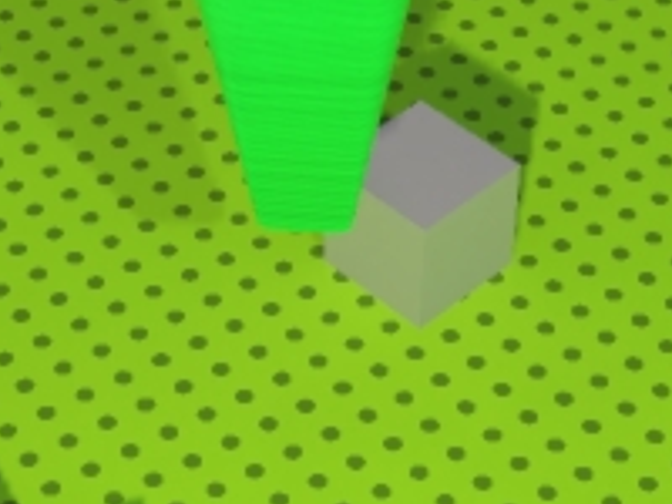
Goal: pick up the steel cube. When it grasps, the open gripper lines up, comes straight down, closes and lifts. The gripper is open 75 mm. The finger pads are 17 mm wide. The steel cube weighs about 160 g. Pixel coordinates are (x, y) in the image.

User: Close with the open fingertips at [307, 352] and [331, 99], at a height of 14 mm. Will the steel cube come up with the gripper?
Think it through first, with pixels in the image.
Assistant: Way in: clear.
The fingers overlap it by 14 mm from their tips.
They meet a corner or a slope.
That's too steep for friction to hold.
Answer: No.
